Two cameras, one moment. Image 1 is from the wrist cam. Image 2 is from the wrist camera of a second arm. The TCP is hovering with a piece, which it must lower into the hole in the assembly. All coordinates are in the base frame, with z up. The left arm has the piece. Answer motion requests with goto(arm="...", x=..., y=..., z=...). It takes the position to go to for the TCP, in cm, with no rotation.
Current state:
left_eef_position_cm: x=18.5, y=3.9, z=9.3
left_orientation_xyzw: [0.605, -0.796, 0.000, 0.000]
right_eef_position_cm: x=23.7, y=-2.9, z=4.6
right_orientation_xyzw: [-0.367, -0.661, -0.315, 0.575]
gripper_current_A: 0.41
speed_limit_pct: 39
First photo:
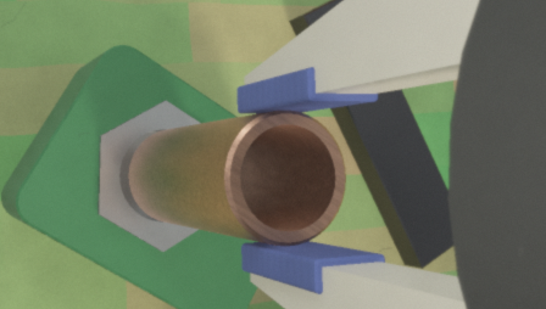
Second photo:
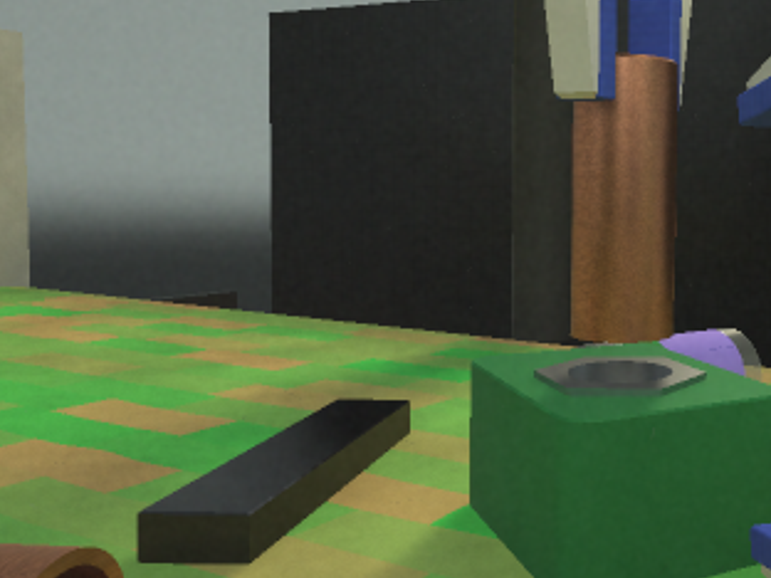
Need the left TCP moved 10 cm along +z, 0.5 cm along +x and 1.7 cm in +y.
goto(arm="left", x=19.0, y=5.6, z=19.3)
